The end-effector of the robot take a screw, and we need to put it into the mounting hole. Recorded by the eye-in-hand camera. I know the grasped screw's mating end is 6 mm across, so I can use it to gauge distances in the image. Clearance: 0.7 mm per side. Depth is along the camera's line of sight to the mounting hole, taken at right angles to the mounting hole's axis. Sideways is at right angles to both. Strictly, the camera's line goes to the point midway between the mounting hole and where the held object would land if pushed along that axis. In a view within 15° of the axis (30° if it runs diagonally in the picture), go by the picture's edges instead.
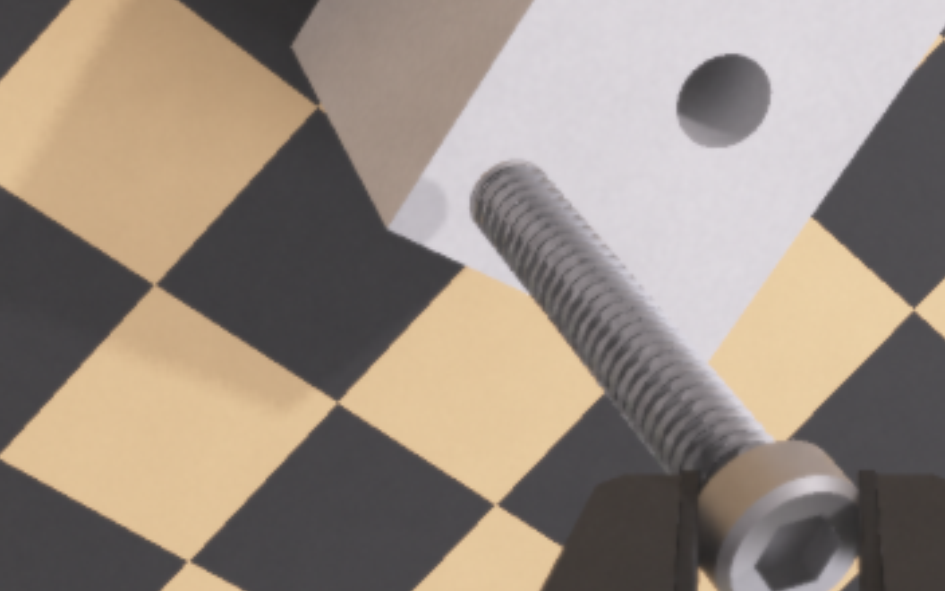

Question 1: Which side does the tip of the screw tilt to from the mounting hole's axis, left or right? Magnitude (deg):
Left, 3 deg

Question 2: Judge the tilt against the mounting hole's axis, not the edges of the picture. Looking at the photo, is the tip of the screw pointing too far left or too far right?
It's pointing too far left.

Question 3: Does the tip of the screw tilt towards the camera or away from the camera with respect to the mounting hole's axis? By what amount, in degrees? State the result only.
Towards, 6 deg

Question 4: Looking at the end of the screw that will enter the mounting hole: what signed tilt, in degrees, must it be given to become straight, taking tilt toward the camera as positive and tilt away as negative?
-6°
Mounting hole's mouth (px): (724, 101)
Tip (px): (508, 196)
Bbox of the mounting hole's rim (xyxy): [676, 54, 771, 148]
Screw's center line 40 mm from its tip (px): (791, 544)
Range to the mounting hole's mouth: 14.8 cm
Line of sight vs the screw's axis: 36 deg
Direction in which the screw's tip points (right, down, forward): [-0.47, -0.54, 0.70]
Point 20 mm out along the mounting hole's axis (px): (836, 225)
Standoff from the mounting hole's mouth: 6.5 mm
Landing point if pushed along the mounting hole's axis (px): (482, 155)
